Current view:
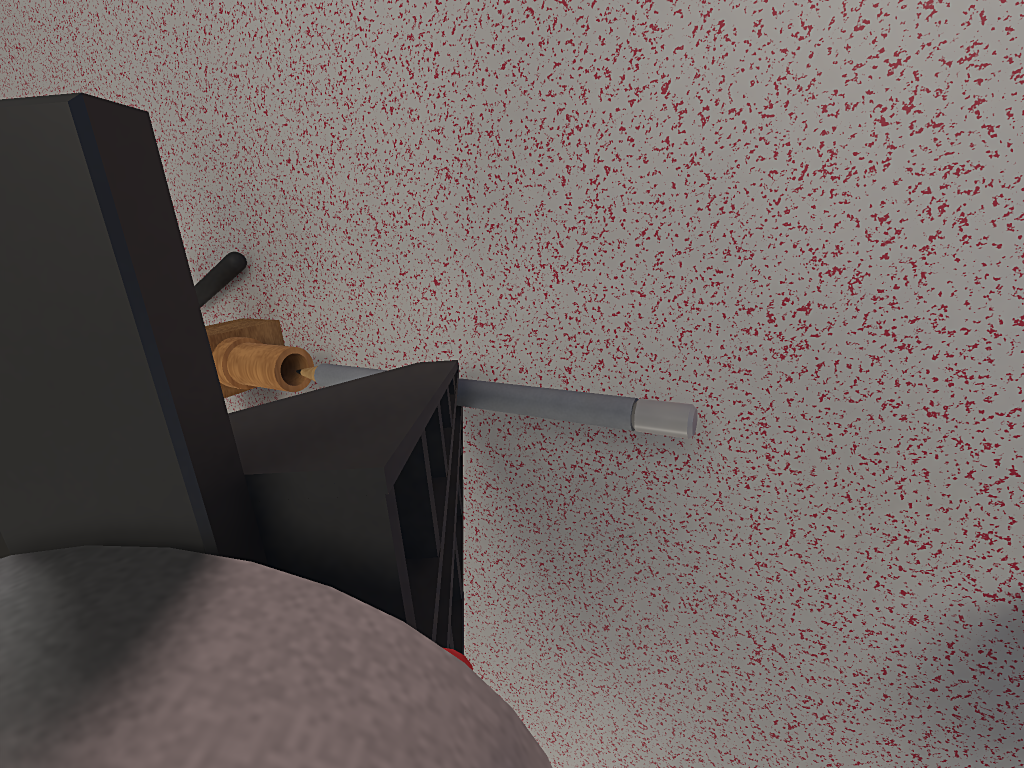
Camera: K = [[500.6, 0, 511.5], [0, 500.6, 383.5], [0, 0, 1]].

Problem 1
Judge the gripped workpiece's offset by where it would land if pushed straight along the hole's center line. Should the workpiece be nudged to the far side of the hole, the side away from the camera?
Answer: Yes

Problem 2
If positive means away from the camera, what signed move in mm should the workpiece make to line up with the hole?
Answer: +1.0 mm

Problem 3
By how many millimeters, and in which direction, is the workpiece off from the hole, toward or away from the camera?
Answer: 1.0 mm toward the camera
